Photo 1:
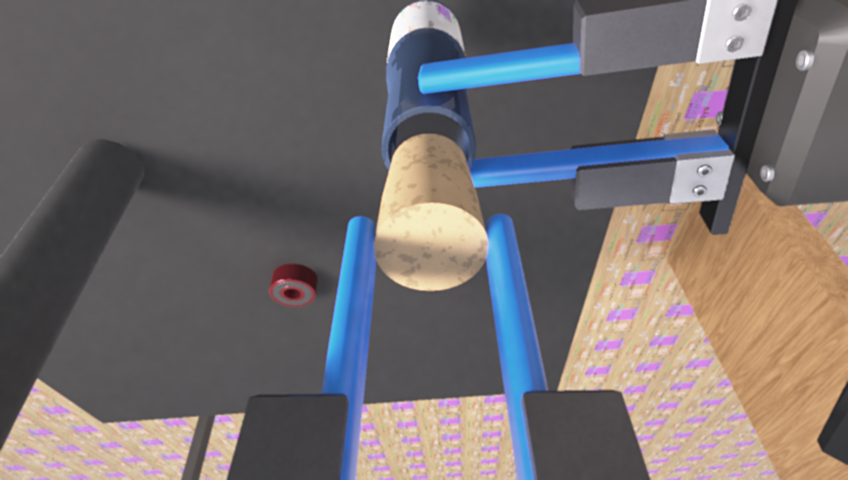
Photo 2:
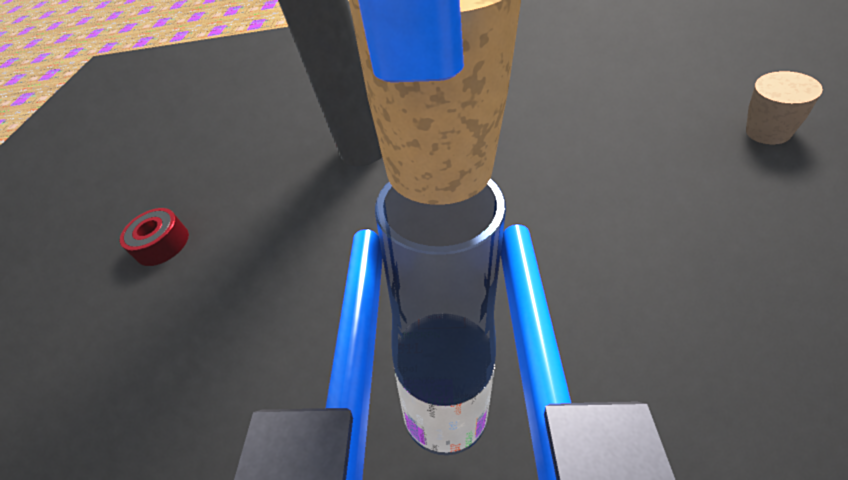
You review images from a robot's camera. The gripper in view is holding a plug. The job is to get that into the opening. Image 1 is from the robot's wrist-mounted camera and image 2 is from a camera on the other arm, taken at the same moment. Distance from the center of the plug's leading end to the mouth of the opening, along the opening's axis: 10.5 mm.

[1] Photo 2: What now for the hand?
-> It's lined up and straight, so push it straight in.
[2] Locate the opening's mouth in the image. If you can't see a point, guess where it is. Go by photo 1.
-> [428, 151]
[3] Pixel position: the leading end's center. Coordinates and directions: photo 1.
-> [428, 167]
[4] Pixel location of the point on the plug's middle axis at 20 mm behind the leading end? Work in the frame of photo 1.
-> [429, 205]
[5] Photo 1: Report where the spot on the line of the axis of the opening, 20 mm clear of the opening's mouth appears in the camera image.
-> [429, 184]
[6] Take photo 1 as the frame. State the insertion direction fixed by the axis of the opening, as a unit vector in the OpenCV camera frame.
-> [0.00, -0.63, 0.77]
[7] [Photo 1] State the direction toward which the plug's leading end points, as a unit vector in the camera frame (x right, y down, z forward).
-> [-0.01, -0.63, 0.77]
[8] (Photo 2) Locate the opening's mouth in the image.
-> [439, 203]
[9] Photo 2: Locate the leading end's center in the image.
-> [439, 168]
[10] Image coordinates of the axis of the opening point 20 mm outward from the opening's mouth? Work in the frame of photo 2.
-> [438, 132]
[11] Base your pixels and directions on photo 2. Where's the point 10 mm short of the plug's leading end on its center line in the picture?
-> [438, 129]
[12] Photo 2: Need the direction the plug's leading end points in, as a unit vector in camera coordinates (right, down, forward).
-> [0.04, 0.67, 0.74]
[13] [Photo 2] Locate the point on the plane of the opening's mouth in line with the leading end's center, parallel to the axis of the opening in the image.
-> [440, 203]
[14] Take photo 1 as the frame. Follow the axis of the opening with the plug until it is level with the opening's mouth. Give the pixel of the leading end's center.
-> [428, 151]
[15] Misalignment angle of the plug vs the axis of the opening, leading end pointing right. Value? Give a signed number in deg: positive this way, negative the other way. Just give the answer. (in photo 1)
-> -0.1
